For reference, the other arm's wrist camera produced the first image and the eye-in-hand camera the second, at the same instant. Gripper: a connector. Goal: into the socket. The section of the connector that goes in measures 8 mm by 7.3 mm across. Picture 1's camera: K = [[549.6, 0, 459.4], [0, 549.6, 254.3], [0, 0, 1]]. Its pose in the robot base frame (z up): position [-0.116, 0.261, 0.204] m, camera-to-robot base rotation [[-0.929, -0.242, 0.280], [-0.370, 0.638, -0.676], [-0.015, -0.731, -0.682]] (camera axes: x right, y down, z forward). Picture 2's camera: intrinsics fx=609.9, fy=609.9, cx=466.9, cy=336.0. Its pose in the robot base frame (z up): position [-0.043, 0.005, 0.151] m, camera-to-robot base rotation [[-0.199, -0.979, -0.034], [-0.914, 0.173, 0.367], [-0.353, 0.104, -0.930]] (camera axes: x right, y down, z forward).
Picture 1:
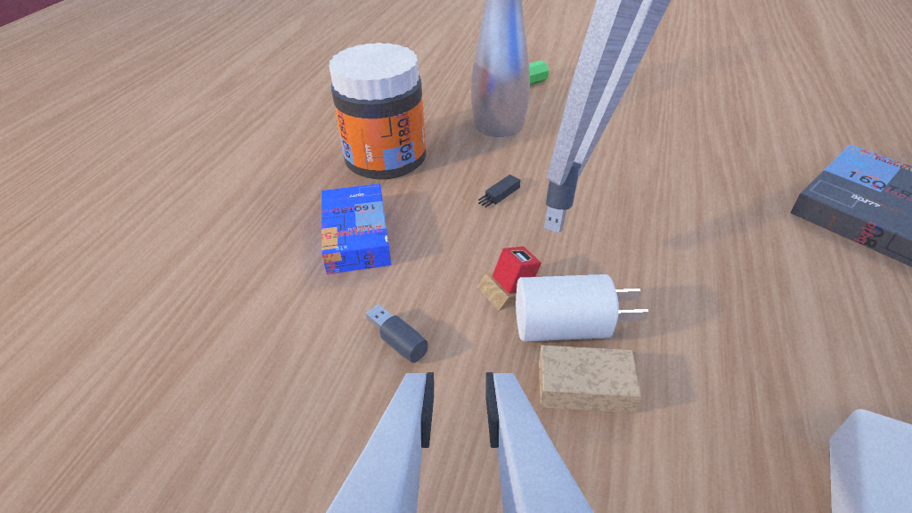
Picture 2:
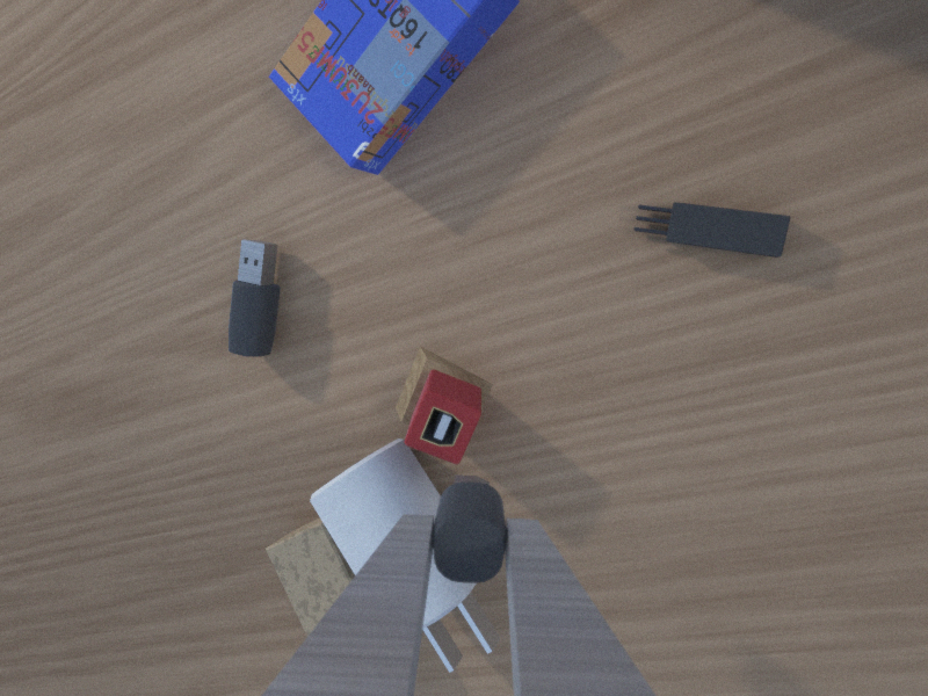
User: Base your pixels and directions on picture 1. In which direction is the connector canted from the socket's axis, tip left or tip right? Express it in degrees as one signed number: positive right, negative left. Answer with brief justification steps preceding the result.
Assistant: Tip at [554, 229]
20 mm back along its center line: [561, 189]
If it were straight, that would be at [570, 192]
The difference has a component of 9.5 px left
At about 2.17 px/mm, that's 9.5 / 2.17 = 4.4 mm
Its rear end leans asin(4.4 / 20) = 13° that way, so its tip points right
=> 13

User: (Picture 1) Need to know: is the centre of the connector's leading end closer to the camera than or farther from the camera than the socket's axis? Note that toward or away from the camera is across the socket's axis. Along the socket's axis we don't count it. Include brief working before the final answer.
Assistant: Picture 1: tip at [554, 229], socket at [522, 255]
Picture 2: tip at [471, 493], socket at [442, 428]
Let g be the gap along the axis, d the offset away from picture 1's camera, and s the offset to the right in picture 1
s ≈ 9.3 mm
In picture 1 it looks 17.7 mm out along the axis: 0.88 g + 0.47 d - 0.01 s = 17.7
In picture 2 it looks 8.5 mm across the axis (right is positive): 0.9 d + 0.43 s = 8.5
Solving: g = 17.5 mm, d = 5.0 mm
=> farther

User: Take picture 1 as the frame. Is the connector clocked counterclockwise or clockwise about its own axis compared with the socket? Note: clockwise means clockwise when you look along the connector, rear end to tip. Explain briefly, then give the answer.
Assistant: Across its tip, its midline runs from [547, 226] to [562, 231]
Matched to the socket, that would run from [548, 226] to [560, 232]
So it's rolled about 20° counterclockwise
=> counterclockwise

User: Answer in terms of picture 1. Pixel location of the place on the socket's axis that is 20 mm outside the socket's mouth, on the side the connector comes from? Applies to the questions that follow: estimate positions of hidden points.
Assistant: [536, 220]

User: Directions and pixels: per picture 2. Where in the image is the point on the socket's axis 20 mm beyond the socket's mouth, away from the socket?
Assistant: [436, 467]

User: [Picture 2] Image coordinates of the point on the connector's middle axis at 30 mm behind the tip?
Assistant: [469, 544]

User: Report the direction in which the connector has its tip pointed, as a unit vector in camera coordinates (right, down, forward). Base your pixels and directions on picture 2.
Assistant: [0.02, -0.02, 1.00]

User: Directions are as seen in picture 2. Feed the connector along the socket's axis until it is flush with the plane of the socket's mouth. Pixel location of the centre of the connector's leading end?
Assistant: [473, 457]

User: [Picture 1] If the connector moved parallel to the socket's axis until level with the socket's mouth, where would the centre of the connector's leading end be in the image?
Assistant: [541, 258]

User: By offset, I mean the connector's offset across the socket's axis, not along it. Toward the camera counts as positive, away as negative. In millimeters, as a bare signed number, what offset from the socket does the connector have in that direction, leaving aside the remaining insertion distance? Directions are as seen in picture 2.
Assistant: -6.8

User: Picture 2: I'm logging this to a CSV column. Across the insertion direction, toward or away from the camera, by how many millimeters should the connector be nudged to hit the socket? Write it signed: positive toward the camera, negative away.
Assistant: 6.8
